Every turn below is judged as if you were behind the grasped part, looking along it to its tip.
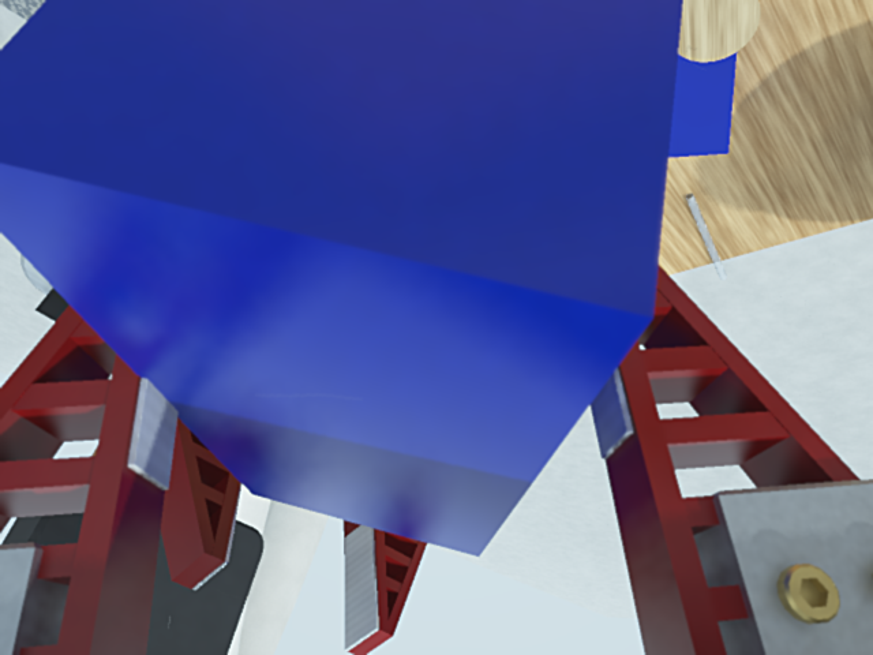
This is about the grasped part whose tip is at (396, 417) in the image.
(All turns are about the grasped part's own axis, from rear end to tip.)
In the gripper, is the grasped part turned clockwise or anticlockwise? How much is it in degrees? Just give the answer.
clockwise, 19°
